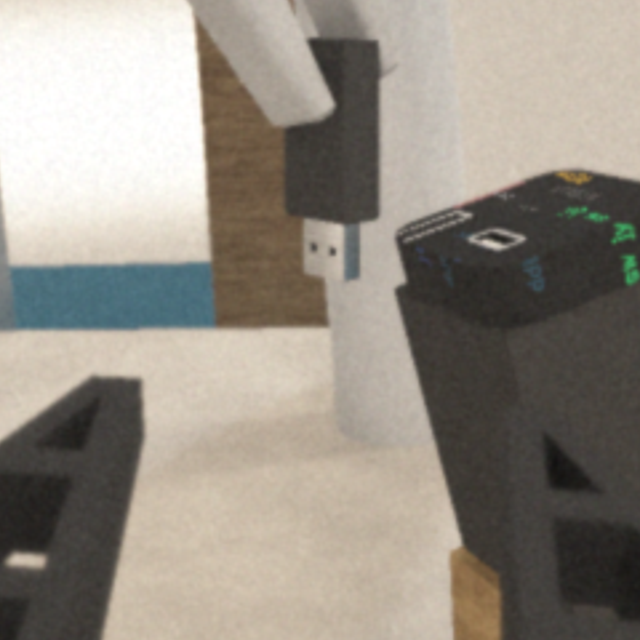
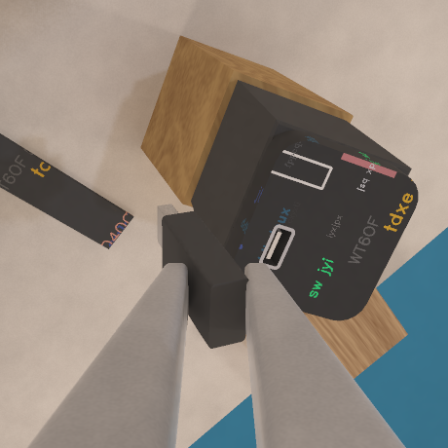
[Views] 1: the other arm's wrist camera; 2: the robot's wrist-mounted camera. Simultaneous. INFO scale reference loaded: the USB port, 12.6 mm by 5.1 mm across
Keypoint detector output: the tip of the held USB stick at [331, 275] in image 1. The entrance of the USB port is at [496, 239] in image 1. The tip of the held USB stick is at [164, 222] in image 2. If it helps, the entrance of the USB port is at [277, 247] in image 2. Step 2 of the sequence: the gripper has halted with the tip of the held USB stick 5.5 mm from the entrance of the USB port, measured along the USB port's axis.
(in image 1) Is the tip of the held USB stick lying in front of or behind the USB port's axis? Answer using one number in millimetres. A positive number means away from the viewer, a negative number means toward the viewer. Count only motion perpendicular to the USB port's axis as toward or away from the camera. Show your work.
Image 1: tip at [331, 275], USB port at [496, 239]
Image 2: tip at [164, 222], USB port at [277, 247]
Let g be the gap along the axis, d the offset away from image 1's camera, and s the offset to the right in image 1
s ≈ -34.4 mm
In image 1 it looks 0.5 mm out along the axis: 0.96 g + 0.28 d + 0.02 s = 0.5
In image 2 it looks -25.0 mm across the axis (right is positive): 0.95 d + 0.32 s = -25.0
Solving: g = 5.5 mm, d = -14.7 mm
=> -14.7
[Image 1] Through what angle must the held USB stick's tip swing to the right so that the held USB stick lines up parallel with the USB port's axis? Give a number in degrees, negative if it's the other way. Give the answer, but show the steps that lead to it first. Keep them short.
Tip at [331, 275]
30 mm back along its center line: [331, 127]
If it were straight, that would be at [292, 134]
The difference has a component of 38.8 px to the right
At about 5.06 px/mm, that's 38.8 / 5.06 = 7.7 mm
Its back end leans asin(7.7 / 30) = 15° that way, so its tip points to the left
=> 15
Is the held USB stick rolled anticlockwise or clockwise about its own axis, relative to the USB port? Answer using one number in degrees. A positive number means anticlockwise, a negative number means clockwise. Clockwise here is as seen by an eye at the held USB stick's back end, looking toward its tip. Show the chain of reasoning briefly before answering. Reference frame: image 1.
Across its tip, its midline runs from [323, 277] to [339, 274]
Matched to the USB port, that would run from [321, 276] to [342, 275]
So it's rolled about 21° anticlockwise
=> 21
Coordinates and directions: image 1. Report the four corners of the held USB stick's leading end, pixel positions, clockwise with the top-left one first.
[303, 272], [319, 269], [360, 278], [343, 282]
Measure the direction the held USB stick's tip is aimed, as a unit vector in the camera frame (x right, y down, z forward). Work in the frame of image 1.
[0.01, 0.99, 0.17]
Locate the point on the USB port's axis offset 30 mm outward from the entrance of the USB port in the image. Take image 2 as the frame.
[302, 292]
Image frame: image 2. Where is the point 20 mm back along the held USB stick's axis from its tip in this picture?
[188, 256]
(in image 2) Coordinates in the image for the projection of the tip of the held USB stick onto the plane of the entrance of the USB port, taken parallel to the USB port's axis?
[163, 215]
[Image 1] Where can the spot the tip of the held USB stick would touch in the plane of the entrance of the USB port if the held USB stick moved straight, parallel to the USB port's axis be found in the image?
[338, 301]
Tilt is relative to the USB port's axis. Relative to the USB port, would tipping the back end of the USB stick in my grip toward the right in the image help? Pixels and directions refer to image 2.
No
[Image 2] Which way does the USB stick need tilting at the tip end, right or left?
Right
